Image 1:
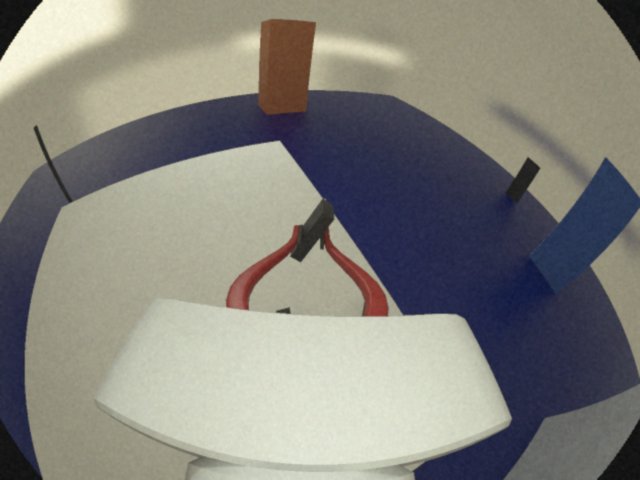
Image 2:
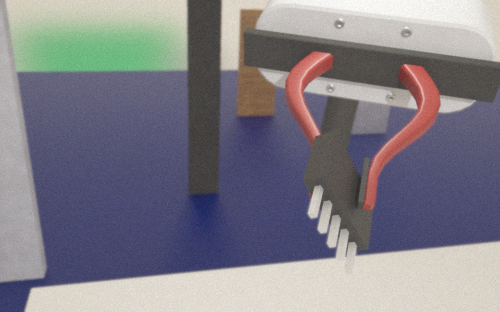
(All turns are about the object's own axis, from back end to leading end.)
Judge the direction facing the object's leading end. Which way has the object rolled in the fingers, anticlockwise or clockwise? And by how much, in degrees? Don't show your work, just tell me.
anticlockwise, 30.2°

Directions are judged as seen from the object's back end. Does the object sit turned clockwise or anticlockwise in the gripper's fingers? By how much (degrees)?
clockwise, 30.2°
